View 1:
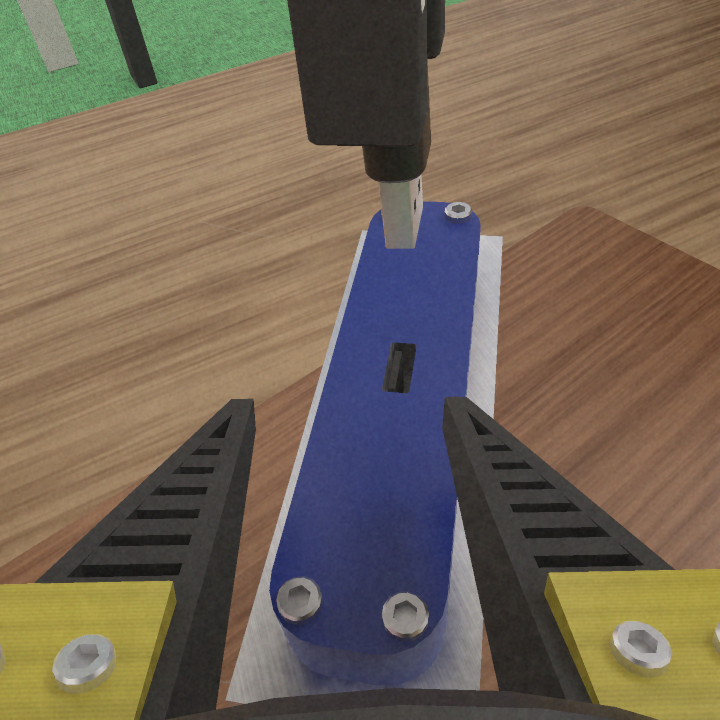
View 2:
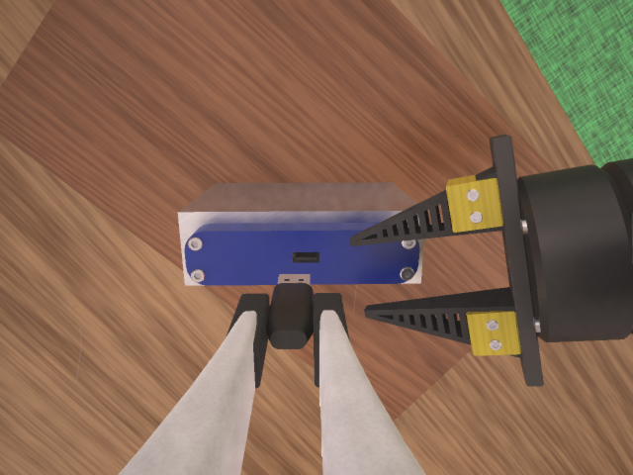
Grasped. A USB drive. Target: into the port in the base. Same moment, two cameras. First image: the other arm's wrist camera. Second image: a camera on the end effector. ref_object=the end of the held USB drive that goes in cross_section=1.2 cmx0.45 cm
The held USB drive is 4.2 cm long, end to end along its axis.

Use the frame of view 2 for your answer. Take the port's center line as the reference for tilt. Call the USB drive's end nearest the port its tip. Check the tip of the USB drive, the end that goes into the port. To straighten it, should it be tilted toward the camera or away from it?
Away from it
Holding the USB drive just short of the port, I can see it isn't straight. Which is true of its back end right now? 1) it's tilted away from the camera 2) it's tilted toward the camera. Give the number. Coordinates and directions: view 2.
1
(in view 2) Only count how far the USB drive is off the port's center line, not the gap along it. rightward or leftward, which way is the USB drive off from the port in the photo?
leftward
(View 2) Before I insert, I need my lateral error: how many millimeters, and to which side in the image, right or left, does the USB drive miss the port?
4 mm, left
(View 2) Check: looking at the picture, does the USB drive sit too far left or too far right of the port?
Too far left
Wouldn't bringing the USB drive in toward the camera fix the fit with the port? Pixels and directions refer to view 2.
No
